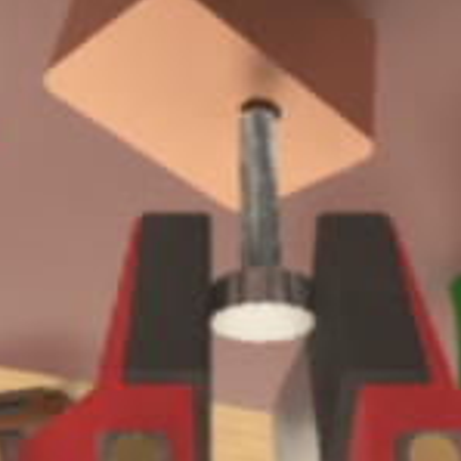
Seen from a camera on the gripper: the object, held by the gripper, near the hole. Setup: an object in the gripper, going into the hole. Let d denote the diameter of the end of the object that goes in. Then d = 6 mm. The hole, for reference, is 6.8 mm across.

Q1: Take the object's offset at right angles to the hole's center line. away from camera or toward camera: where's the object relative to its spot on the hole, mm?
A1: toward camera, 2.9 mm
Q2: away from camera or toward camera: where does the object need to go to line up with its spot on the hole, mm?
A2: away from camera, 2.9 mm
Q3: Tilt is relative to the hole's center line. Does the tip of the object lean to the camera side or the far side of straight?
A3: It leans to the camera side, by 5°.
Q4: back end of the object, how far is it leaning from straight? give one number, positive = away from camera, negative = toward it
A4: +5°
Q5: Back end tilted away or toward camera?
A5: away
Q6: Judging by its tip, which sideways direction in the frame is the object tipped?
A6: Left
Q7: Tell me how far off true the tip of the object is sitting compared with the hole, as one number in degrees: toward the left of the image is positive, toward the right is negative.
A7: 8°
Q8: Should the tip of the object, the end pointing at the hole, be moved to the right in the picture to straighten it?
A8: Yes
